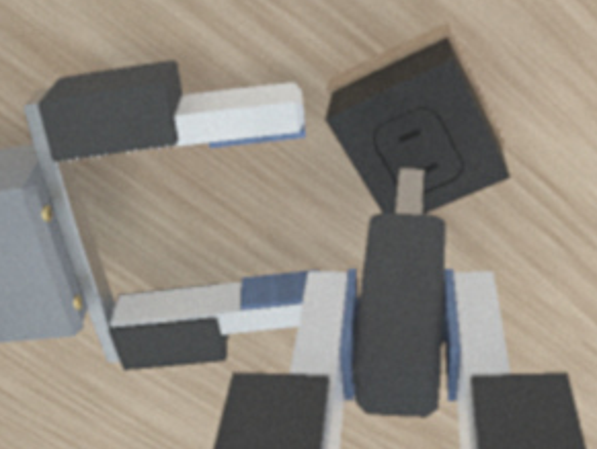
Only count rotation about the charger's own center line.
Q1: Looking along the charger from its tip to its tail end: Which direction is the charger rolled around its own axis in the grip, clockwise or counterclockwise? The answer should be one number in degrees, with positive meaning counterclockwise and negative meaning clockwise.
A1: 0
